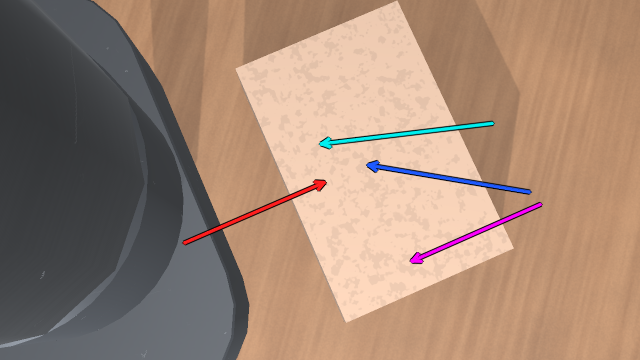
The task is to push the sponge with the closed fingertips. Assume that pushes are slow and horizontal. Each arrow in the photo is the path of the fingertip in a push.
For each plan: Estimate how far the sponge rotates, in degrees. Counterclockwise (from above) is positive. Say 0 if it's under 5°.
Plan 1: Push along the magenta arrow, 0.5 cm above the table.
-28
